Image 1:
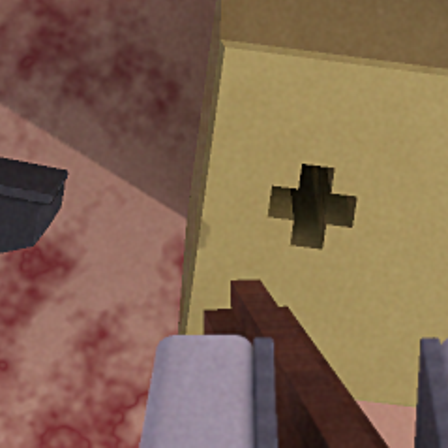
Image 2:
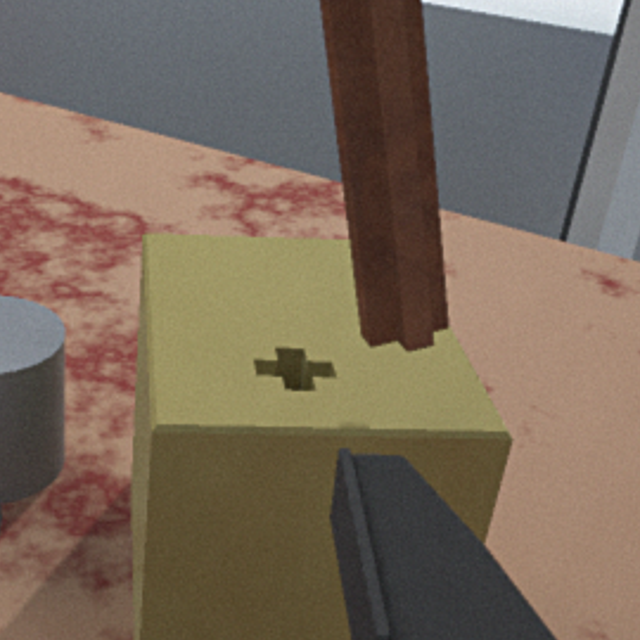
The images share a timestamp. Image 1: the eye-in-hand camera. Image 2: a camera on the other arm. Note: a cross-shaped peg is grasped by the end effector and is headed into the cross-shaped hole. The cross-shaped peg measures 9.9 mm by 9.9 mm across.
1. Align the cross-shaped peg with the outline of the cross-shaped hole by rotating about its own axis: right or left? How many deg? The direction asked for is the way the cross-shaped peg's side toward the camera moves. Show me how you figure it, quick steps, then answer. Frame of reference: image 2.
Across its tip, its midline runs from (365,343) to (443,323)
Matched to the cross-shaped hole, that would run from (364,340) to (445,325)
So it's rolled about 8° right
So: Left, 8°
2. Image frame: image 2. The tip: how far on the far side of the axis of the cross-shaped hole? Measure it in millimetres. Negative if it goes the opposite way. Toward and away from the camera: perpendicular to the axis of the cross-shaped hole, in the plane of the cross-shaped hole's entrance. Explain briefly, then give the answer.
Image 2: tip at (404,333), cross-shaped hole at (294,368)
Image 1: tip at (245,322), cross-shaped hole at (312,206)
Let g be the gap along the axis, d the offset away from image 2's camera, and s the offset to the right in image 2
s ≈ 12.7 mm
In image 2 it looks 6.0 mm out along the axis: 0.85 g + 0.52 d - 0.03 s = 6.0
In image 1 it looks -9.6 mm across the axis (right is positive): 0.85 d - 0.52 s = -9.6
Solving: g = 9.7 mm, d = -3.5 mm
So: -3.5
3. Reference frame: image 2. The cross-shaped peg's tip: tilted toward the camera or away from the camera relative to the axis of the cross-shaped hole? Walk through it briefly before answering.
If it were straight, the cross-shaped peg would be seen about 62° from end-on
It's seen about 63° from end-on
Its tail end leans 63 - 62 = 1° away from the camera, so its tip points toward the camera
So: Toward
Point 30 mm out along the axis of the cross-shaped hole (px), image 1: (328,318)
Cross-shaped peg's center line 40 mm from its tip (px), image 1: (304,426)
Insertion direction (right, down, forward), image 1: [0.00, -0.16, 0.99]
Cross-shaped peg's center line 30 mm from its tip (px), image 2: (379,88)
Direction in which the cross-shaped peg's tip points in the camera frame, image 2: [0.19, 0.89, 0.42]
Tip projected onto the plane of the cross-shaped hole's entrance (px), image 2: (392,399)
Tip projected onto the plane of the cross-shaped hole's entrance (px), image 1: (244,286)
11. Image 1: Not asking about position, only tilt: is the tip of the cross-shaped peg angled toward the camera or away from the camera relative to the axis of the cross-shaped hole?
Away
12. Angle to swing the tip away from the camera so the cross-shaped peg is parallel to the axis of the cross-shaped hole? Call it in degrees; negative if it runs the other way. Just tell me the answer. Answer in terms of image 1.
-12
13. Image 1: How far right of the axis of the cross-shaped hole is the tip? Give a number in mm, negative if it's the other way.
-9.0
